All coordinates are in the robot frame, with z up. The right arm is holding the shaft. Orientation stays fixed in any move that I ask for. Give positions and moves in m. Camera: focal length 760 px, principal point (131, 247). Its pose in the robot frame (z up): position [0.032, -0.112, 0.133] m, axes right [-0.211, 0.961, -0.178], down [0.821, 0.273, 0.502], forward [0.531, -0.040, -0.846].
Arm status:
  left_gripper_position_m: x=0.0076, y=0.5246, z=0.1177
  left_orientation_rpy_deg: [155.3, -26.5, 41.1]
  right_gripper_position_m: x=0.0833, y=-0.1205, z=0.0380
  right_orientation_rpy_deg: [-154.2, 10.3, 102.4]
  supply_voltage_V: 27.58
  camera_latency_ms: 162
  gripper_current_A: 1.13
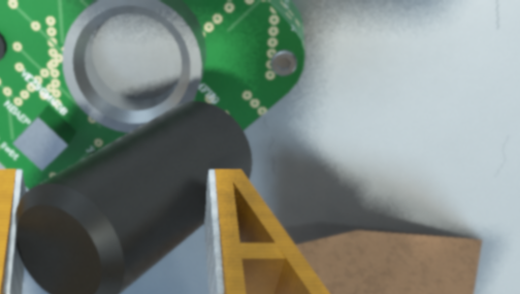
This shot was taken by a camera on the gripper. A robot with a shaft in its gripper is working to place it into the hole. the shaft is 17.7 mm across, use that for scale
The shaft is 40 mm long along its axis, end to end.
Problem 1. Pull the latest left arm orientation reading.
[155.3, -26.5, 41.1]
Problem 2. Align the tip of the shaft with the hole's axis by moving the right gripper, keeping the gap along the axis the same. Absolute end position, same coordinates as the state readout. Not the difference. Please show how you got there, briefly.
Now at x=0.0833, y=-0.1205, z=0.0380
Move by x=-0.0012, y=-0.0182, z=0.0000
x: 0.0833 - 0.0012 = 0.0821
y: -0.1205 - 0.0182 = -0.1387
z: 0.0380 + 0.0000 = 0.0380
So: x=0.0821, y=-0.1387, z=0.0380
